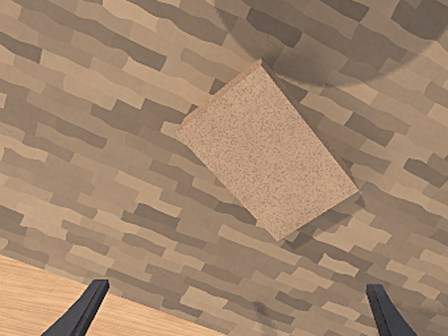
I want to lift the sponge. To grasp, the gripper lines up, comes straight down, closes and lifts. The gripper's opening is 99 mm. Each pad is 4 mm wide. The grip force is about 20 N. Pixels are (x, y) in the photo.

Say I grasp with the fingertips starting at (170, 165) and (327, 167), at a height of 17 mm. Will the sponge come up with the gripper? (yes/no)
no
